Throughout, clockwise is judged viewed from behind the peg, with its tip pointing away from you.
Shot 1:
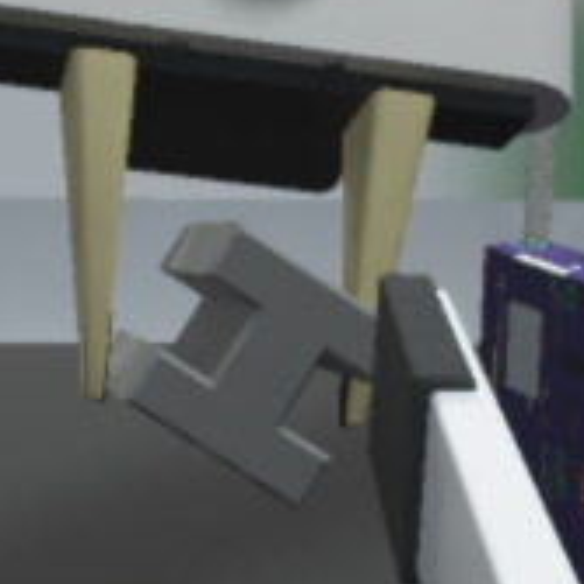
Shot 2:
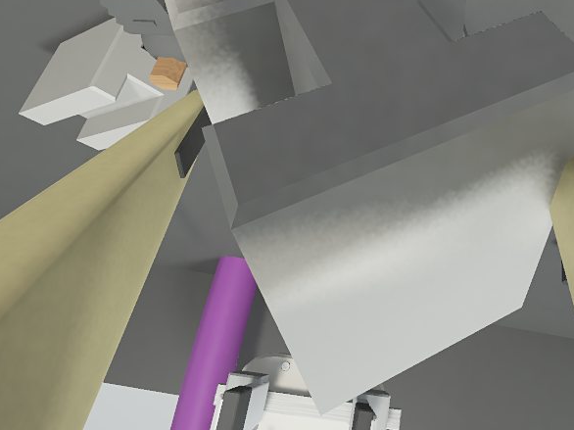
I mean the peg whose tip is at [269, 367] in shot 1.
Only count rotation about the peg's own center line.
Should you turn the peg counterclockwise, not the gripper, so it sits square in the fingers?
No
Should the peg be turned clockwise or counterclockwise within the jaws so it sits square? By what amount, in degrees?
Clockwise, 26°
